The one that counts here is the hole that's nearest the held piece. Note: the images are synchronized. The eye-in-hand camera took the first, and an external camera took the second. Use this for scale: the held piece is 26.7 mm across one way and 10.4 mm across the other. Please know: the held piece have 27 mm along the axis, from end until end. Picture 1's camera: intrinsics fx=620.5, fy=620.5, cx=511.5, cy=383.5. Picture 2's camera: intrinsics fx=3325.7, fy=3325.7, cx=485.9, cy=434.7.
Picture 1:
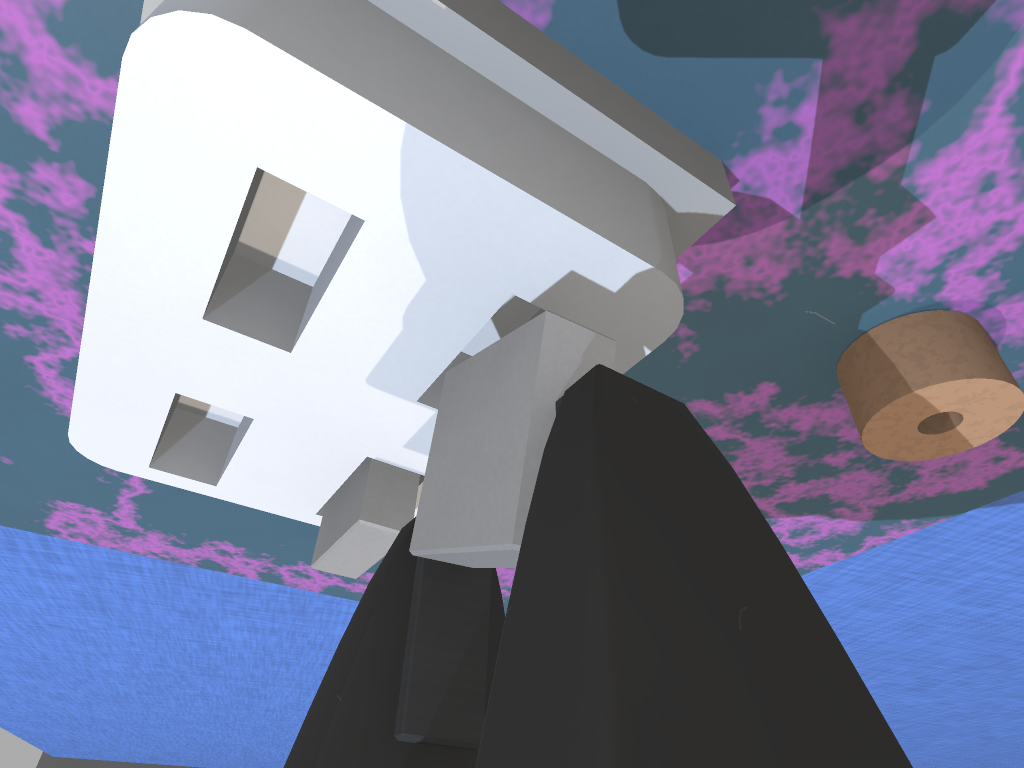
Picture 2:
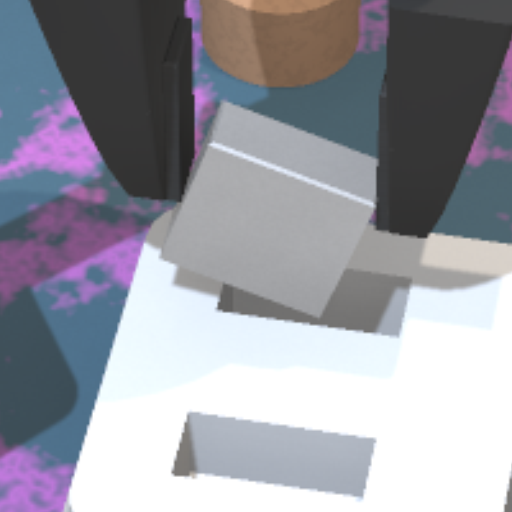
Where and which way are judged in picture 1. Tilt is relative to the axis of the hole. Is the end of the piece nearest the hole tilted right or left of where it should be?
right

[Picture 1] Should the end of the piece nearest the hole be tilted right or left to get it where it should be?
left

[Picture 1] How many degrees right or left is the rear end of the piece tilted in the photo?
6° left.

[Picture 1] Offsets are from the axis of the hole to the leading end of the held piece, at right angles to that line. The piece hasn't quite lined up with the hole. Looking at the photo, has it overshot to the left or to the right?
It has overshot to the right.

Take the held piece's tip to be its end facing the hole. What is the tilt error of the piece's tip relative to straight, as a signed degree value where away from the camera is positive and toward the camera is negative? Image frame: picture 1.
-17°

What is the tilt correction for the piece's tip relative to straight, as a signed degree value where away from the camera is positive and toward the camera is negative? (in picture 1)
+17°

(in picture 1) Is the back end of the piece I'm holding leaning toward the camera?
No.

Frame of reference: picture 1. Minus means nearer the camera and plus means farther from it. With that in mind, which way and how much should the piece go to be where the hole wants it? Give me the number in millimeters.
+10 mm
